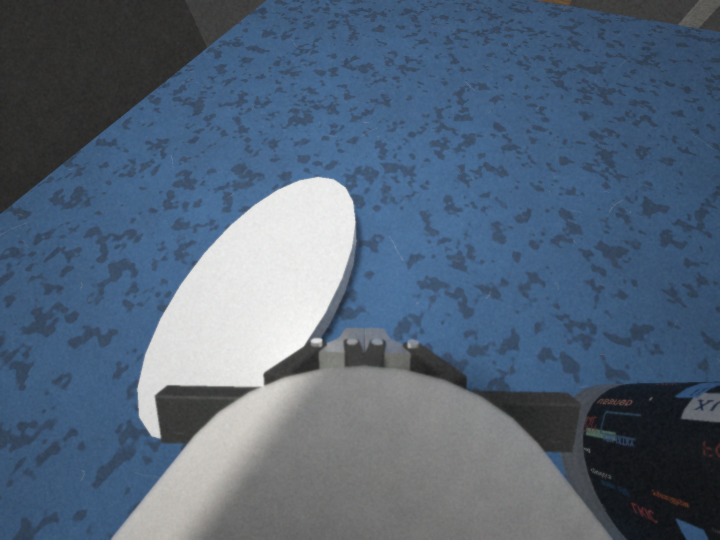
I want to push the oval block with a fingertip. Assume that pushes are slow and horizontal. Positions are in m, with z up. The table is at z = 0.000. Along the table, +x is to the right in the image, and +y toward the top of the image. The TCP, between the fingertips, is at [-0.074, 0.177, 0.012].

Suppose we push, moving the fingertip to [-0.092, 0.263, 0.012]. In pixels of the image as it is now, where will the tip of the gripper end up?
[336, 205]

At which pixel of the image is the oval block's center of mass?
[268, 288]

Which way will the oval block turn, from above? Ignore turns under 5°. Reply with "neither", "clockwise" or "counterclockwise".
counterclockwise

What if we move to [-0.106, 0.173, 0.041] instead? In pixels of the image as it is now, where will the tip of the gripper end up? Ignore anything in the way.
[284, 338]

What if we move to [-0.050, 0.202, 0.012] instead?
[408, 293]

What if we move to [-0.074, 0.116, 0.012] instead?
[365, 492]
